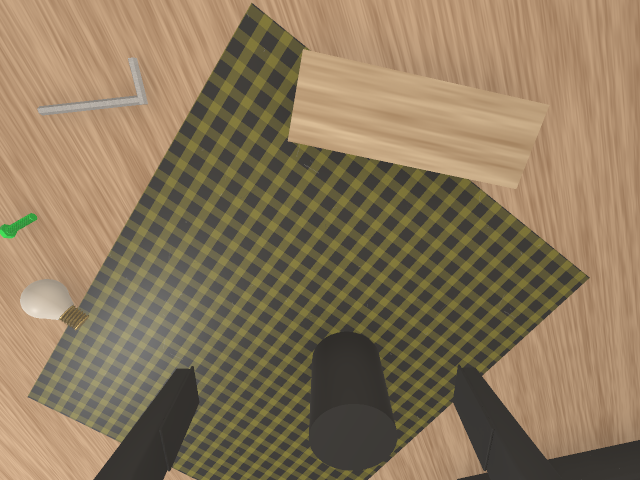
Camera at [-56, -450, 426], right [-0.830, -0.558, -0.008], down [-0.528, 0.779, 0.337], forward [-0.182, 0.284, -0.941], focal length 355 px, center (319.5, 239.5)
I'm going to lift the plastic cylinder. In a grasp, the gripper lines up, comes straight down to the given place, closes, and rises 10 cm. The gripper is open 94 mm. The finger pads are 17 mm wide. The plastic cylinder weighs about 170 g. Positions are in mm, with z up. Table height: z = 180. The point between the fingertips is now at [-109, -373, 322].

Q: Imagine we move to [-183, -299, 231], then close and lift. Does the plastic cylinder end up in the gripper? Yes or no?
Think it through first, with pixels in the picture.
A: Open fingertips: [285, 409] and [419, 408]
Their height above the table: 51 mm
Way in: clear.
The fingers overlap it by 25 mm from their tips.
Width at the pads: 55 mm
Once gripped, the pads press on it head-on.
Weight: about 170 g
Center of mass: [348, 394], 1 mm horizontally from the middle of where it's gripped
The pads can hold that.
Answer: Yes
